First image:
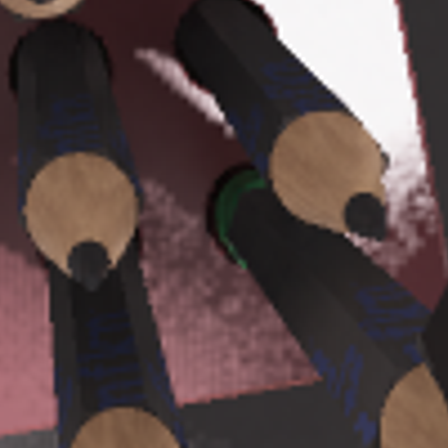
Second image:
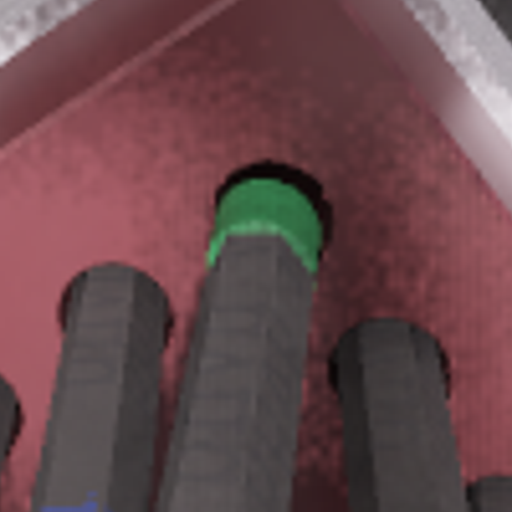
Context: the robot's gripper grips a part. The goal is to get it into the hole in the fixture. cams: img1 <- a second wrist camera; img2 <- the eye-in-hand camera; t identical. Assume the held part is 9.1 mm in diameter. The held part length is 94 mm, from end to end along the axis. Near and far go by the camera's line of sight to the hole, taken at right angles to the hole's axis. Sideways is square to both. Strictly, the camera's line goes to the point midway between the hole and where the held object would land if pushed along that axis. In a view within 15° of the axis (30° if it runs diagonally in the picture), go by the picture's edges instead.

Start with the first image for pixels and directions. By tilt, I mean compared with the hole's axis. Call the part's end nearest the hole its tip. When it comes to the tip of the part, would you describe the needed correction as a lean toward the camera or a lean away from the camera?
Toward
